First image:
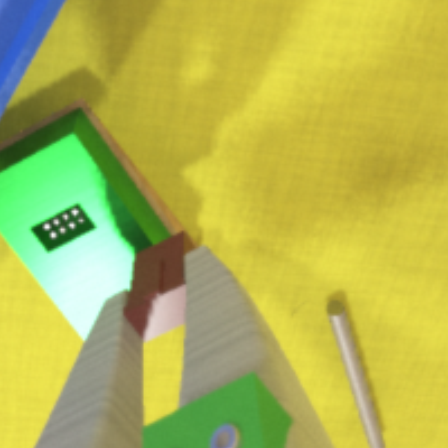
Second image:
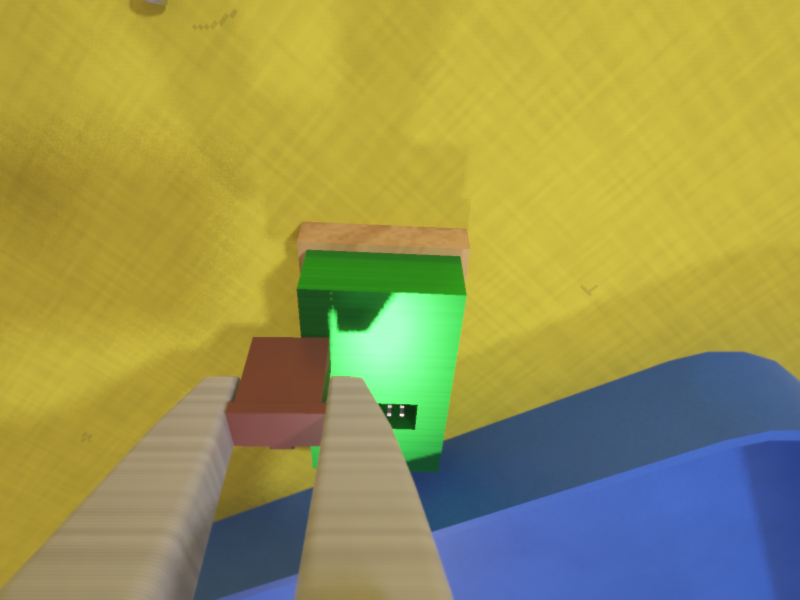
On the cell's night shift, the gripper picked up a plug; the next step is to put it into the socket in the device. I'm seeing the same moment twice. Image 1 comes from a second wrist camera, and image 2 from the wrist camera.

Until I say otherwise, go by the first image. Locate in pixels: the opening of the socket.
[63, 228]

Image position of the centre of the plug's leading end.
[167, 254]

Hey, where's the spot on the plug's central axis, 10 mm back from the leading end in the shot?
[165, 287]

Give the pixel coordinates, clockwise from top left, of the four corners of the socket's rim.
[28, 228], [78, 201], [98, 228], [47, 253]

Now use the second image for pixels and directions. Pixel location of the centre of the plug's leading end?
[293, 351]

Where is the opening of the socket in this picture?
[383, 416]

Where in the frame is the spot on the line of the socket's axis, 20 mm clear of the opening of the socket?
[379, 510]

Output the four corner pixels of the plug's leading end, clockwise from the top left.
[253, 335], [329, 336], [331, 366], [258, 366]

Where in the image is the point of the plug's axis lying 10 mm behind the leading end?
[284, 395]

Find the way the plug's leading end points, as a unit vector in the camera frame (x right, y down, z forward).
[-0.02, -0.63, 0.78]

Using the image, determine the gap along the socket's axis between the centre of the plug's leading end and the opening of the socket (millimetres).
0.3 mm

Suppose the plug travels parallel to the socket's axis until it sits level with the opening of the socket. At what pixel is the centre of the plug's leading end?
[293, 350]

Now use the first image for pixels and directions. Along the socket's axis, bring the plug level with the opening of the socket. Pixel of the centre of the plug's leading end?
[167, 253]

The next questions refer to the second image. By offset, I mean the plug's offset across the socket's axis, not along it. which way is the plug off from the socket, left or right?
left

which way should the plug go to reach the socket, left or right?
right

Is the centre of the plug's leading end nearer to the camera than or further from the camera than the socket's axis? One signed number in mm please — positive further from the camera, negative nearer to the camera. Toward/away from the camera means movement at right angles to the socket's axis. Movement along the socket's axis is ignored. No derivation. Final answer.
-15.5

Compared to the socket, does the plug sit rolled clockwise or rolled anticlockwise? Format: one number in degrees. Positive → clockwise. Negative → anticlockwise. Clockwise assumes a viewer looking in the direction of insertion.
-1

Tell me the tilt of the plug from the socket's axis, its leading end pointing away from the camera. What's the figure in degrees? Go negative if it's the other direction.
-1
